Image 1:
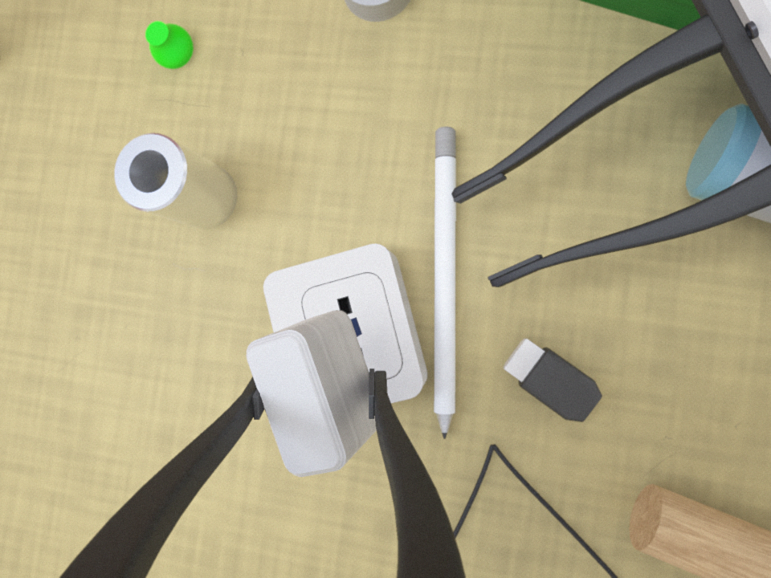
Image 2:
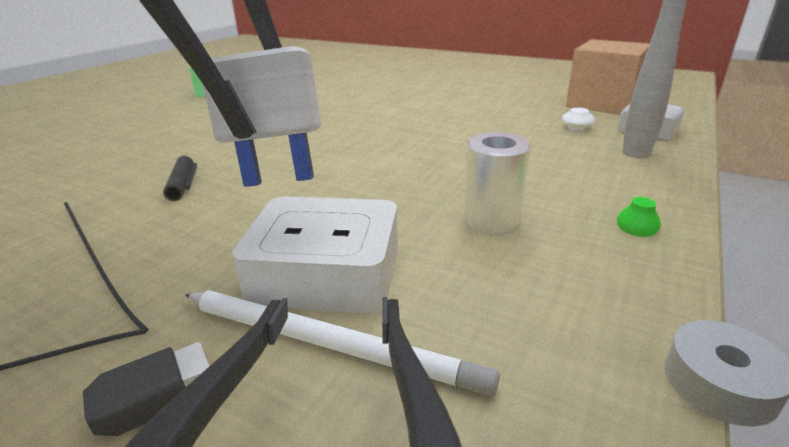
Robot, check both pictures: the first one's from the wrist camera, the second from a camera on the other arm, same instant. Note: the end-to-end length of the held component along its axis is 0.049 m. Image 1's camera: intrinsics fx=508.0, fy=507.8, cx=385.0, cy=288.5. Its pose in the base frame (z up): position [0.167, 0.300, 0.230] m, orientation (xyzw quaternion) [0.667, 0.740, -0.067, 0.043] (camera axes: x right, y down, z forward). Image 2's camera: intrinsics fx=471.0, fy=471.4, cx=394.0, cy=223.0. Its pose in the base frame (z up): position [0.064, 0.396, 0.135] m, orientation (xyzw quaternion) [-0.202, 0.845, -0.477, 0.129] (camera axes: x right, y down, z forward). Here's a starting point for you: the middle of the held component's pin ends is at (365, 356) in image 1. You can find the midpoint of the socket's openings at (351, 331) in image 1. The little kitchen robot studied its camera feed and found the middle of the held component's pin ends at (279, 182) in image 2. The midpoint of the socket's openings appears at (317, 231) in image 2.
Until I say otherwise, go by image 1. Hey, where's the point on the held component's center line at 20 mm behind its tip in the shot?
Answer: (340, 373)

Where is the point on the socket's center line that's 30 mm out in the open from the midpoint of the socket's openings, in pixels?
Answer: (332, 335)

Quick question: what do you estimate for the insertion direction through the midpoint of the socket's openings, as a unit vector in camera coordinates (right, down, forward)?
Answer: [0.15, 0.04, 0.99]

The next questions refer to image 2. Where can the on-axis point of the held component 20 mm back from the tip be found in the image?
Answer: (269, 132)

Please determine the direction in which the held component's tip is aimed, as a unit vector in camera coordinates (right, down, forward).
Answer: [0.12, 0.96, 0.25]

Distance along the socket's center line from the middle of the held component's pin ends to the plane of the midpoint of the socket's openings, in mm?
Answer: 28.5 mm

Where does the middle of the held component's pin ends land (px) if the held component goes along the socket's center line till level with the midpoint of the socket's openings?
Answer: (289, 242)

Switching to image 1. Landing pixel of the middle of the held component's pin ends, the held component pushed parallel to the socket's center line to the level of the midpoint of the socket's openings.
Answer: (378, 349)

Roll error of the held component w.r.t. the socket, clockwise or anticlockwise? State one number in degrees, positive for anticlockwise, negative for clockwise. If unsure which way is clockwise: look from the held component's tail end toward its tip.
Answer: 3

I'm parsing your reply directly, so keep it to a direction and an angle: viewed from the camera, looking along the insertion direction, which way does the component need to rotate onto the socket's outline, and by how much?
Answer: clockwise 3°

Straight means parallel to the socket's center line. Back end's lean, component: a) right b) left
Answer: b

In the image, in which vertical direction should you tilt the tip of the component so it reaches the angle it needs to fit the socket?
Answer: Down

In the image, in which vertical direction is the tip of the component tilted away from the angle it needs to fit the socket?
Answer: Up

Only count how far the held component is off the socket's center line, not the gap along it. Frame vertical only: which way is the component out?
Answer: Toward the bottom

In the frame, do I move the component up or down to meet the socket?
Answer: up

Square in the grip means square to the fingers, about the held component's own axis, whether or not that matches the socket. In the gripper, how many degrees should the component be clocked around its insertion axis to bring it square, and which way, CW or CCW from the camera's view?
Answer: 20° CW

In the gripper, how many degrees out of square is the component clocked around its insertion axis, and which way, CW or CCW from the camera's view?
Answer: 20° CCW

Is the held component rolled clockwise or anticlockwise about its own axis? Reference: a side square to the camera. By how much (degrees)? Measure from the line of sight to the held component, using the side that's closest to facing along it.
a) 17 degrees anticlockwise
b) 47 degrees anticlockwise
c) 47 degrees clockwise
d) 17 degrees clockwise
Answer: d
